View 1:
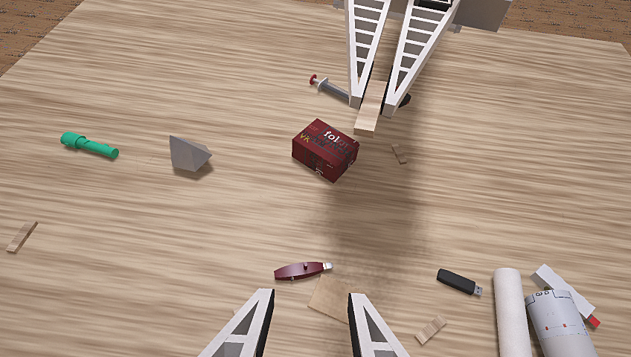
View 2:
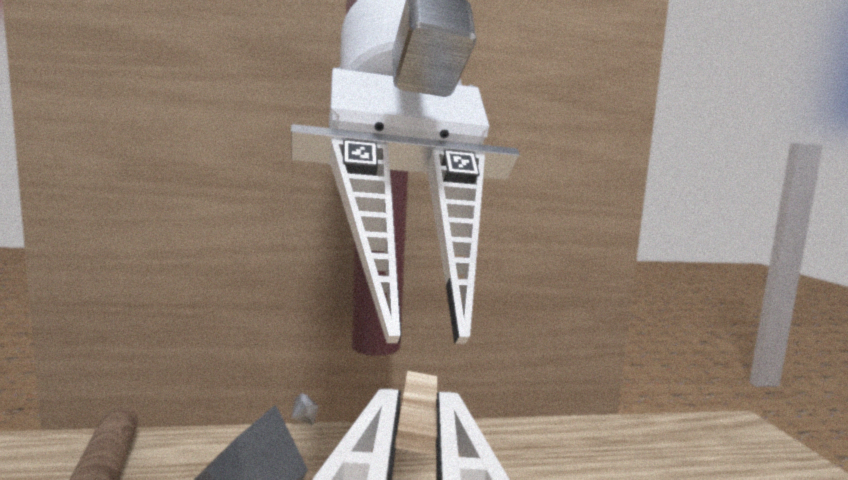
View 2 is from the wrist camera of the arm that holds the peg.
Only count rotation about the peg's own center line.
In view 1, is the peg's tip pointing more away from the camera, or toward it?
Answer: Toward
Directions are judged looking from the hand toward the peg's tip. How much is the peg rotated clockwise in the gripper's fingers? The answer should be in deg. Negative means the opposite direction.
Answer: 7
